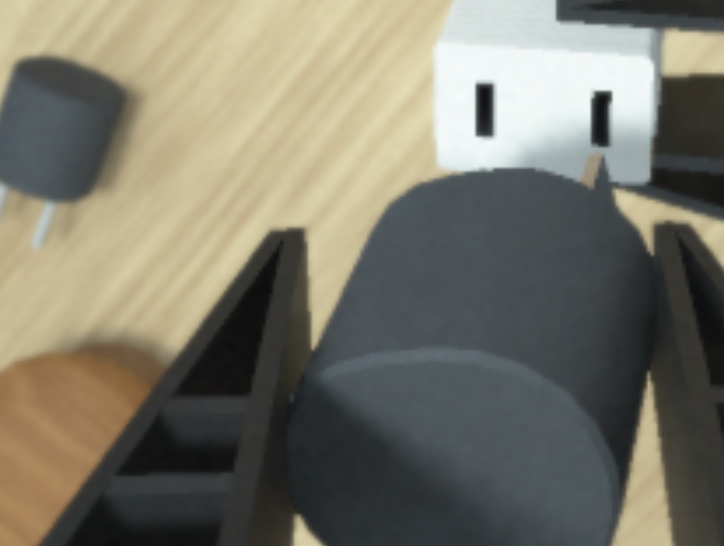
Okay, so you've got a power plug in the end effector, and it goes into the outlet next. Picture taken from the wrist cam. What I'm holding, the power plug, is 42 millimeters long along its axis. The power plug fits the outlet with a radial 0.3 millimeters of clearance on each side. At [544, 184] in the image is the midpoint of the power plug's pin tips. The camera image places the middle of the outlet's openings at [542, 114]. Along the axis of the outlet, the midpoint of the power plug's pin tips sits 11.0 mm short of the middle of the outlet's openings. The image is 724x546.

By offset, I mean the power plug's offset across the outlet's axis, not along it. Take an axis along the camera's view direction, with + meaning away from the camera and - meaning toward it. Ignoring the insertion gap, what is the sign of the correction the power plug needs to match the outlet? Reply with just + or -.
-

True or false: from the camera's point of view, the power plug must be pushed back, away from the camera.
False

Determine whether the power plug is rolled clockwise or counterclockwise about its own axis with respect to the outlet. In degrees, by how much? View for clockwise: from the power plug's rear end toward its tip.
counterclockwise, 15°

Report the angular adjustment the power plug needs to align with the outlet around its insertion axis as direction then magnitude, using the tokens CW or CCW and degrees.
CW 15

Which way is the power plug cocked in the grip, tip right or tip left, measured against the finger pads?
right

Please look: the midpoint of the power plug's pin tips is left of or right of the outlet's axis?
right

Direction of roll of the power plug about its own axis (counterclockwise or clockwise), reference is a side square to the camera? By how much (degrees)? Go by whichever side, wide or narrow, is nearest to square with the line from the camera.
counterclockwise, 30°

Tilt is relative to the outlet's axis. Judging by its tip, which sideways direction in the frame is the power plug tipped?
Right

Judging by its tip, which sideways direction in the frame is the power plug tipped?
Right

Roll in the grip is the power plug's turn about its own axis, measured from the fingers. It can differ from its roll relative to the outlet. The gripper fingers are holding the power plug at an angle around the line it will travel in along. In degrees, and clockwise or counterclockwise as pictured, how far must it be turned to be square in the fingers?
15 degrees, clockwise

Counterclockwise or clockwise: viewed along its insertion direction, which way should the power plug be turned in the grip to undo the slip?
It should be turned clockwise in the grip.

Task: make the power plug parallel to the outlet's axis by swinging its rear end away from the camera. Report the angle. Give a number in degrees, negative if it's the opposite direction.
-2

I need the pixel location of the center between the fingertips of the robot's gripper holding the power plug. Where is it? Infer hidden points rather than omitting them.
[480, 296]

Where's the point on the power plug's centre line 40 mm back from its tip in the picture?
[450, 467]

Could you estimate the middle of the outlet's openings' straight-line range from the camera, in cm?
18.5 cm

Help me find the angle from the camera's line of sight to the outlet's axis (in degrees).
32°

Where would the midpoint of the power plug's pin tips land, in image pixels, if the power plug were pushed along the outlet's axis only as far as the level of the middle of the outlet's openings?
[557, 127]

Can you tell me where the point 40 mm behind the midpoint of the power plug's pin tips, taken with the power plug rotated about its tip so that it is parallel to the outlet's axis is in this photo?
[482, 464]
